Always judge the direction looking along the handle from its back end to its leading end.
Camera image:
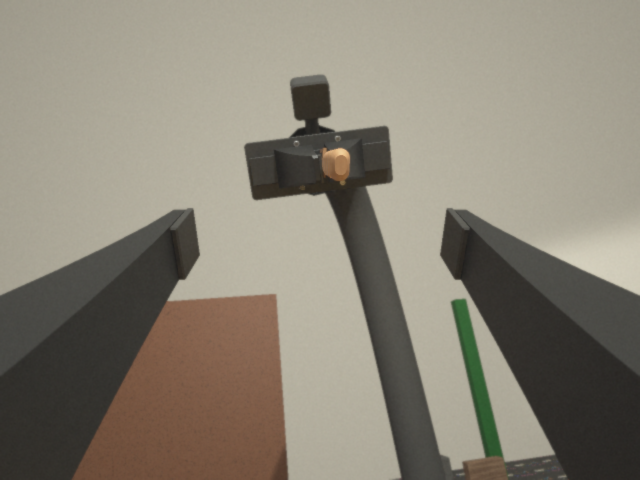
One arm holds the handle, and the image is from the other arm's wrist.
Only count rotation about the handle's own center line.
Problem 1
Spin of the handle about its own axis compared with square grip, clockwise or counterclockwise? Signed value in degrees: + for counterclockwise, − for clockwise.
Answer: 9
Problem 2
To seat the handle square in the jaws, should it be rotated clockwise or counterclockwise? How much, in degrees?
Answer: 9° clockwise
